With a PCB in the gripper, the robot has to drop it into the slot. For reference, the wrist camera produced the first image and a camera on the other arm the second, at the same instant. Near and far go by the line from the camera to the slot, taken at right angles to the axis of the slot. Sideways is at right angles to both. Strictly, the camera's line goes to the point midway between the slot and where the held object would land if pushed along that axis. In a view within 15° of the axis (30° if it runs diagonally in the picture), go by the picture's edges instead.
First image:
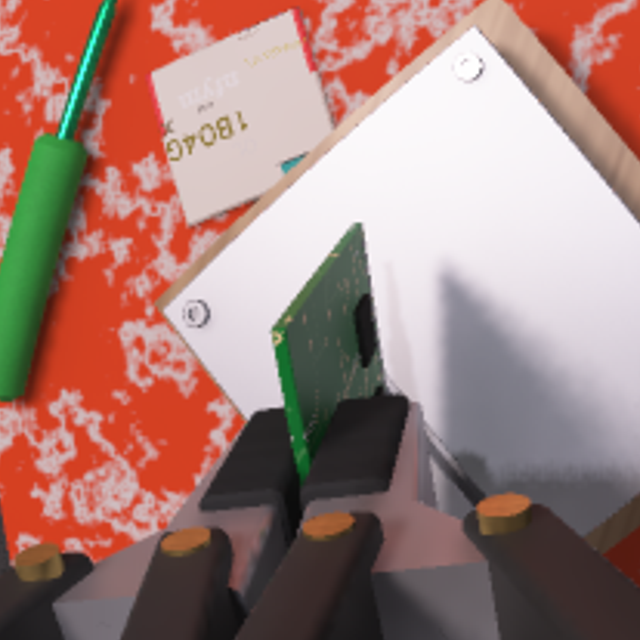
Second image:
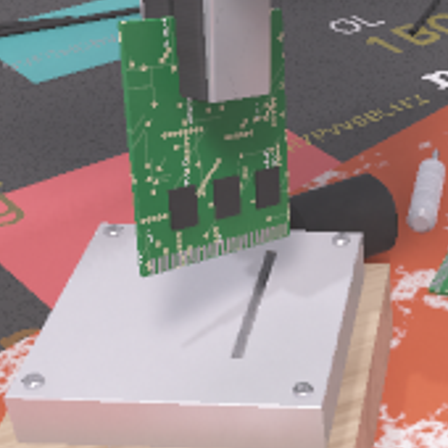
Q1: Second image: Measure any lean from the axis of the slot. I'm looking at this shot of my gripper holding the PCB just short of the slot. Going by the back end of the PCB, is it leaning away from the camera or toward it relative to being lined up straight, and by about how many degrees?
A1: Away from the camera, 15°
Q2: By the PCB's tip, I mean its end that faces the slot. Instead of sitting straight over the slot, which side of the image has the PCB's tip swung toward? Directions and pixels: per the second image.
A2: Left
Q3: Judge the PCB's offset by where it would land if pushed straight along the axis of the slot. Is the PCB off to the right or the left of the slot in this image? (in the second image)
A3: The left
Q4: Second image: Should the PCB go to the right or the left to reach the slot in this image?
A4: The right
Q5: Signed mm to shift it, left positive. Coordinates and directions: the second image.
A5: -7.2 mm
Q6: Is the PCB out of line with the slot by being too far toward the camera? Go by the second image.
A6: Yes
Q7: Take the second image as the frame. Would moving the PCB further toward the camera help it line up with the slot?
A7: No
